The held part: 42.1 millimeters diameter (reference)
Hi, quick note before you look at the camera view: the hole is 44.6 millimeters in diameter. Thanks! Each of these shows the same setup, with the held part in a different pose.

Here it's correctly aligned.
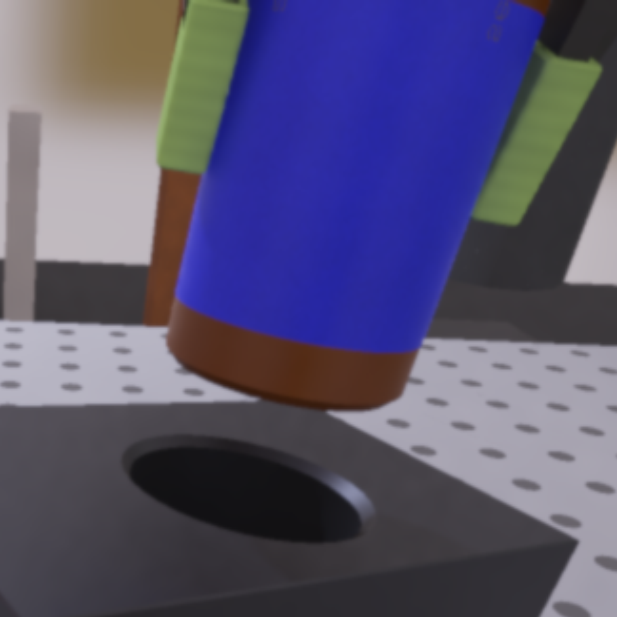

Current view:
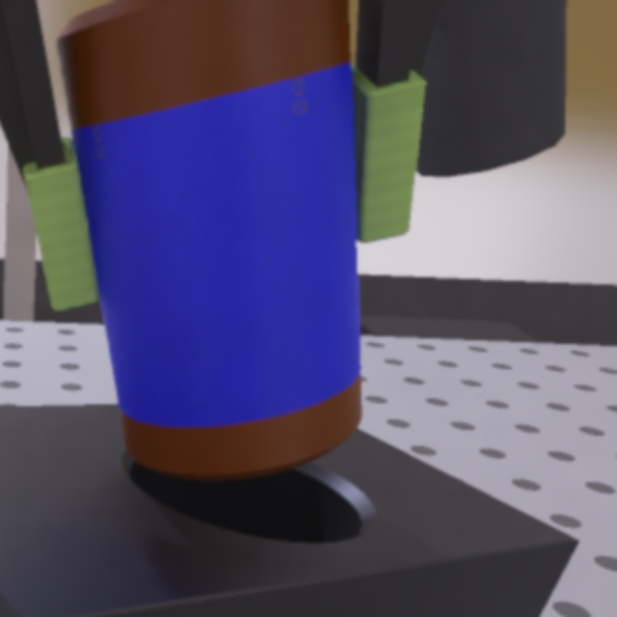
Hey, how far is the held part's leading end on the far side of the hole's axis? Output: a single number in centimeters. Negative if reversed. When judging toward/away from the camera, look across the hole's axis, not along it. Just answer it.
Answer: -0.24

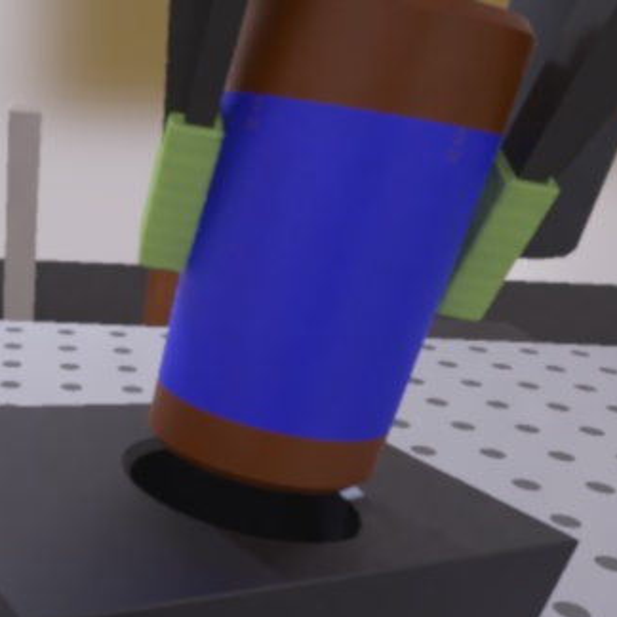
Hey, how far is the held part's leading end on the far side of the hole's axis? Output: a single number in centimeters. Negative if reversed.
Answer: -0.01
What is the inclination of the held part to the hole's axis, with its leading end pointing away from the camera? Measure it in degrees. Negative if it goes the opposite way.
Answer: 0

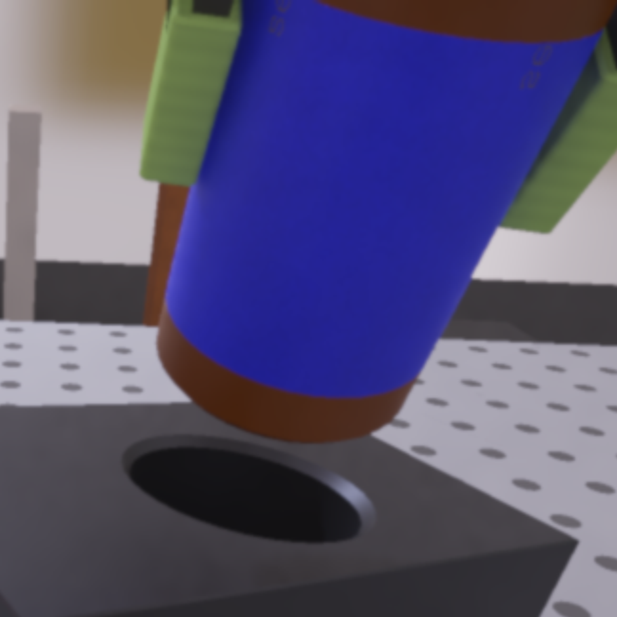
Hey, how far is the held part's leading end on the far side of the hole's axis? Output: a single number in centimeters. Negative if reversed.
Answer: -0.85
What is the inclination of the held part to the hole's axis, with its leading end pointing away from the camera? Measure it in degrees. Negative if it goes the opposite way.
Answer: 19

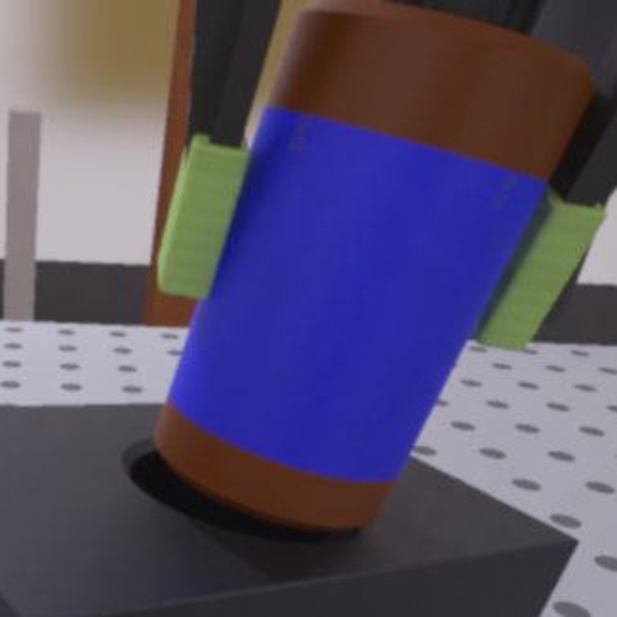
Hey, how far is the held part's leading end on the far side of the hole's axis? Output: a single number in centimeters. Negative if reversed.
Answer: -0.64

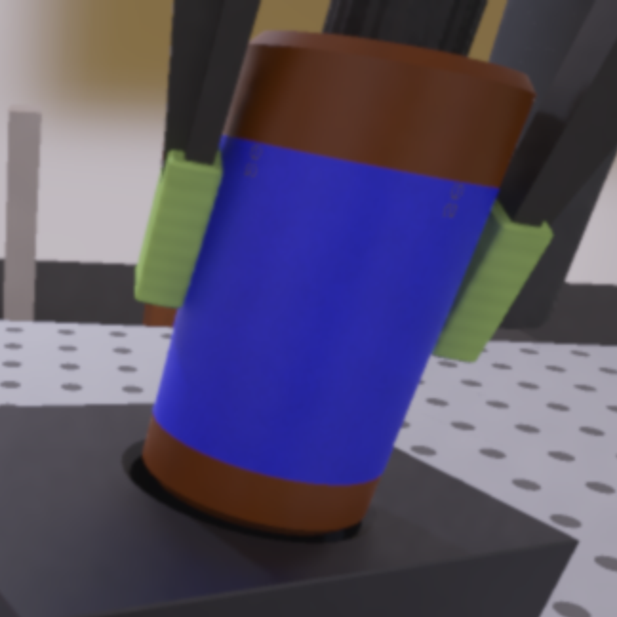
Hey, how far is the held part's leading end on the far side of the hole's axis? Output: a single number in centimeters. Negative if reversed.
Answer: -0.28
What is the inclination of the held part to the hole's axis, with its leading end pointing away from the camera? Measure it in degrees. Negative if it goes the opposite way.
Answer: 0

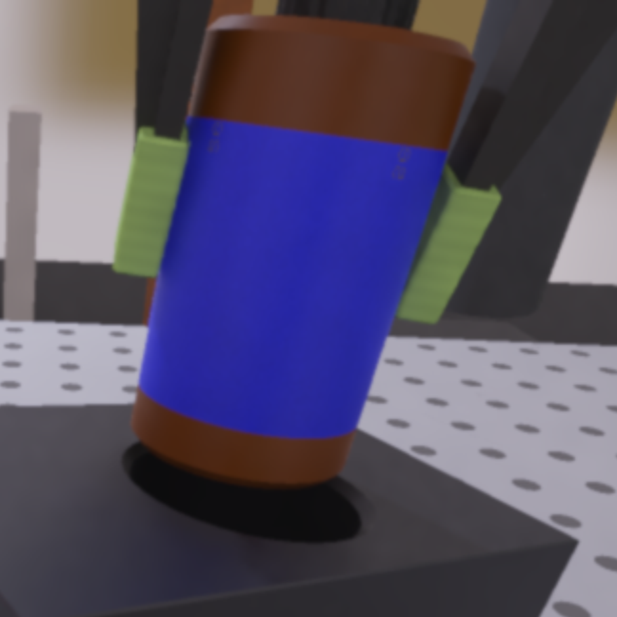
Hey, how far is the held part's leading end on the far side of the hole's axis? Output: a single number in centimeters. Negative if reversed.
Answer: 0.79
